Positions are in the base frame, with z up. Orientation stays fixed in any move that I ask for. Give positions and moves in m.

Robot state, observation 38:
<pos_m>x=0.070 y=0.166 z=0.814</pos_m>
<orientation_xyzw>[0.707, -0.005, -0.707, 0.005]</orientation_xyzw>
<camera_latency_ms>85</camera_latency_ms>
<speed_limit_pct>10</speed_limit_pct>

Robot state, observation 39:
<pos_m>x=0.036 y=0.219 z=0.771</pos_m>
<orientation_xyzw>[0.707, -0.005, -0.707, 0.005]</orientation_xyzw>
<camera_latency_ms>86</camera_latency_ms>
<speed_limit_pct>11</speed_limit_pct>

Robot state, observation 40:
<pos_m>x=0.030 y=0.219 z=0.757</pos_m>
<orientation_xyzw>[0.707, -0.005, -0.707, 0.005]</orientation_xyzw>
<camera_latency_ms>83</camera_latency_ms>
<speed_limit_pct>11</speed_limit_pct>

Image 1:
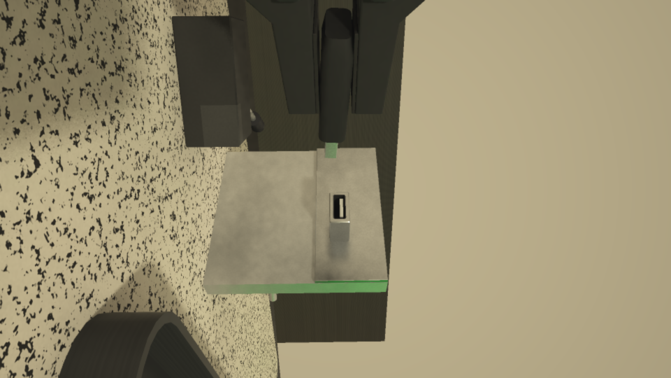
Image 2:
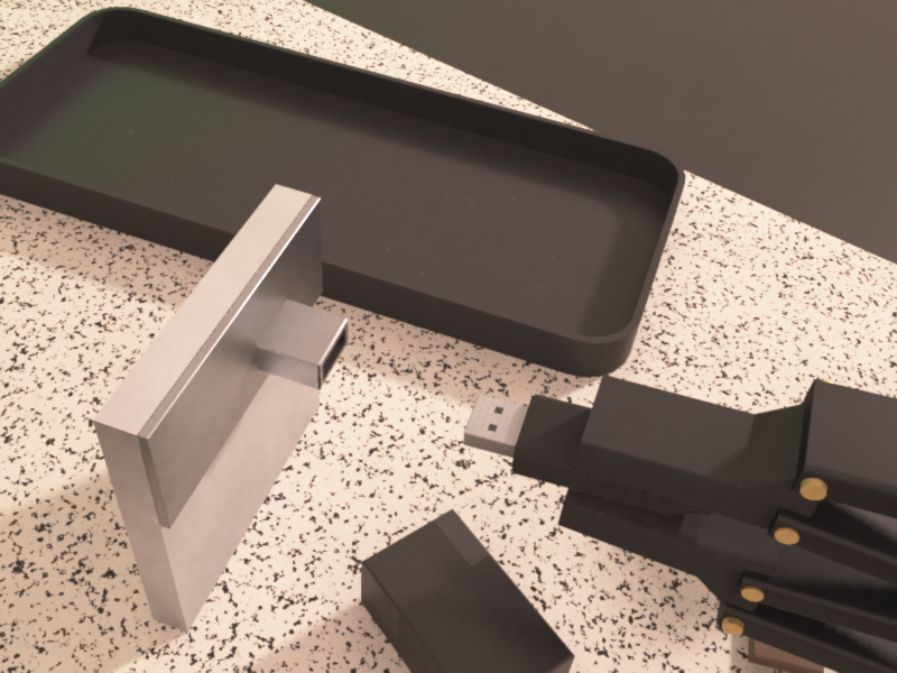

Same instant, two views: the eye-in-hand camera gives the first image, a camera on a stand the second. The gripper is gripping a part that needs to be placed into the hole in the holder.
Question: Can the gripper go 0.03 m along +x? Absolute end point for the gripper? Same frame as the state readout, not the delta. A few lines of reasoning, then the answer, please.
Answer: Now at x=0.030 y=0.219 z=0.757
Move by x=0.030 y=0.000 z=0.000
x: 0.030 + 0.030 = 0.060
y: 0.219 + 0.000 = 0.219
z: 0.757 + 0.000 = 0.757
=> x=0.060 y=0.219 z=0.757

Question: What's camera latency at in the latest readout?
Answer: 83 ms

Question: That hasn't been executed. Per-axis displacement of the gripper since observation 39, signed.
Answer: x=-0.006 y=0.000 z=-0.014
